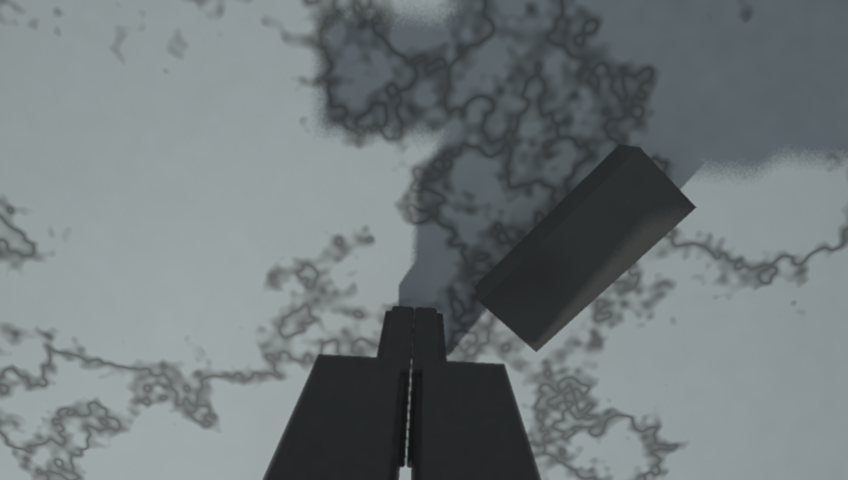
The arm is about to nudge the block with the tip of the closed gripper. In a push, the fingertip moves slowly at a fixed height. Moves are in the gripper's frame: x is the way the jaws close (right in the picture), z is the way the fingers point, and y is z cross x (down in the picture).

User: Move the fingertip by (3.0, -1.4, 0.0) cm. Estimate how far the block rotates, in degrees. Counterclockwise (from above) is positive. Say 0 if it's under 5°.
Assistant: 8
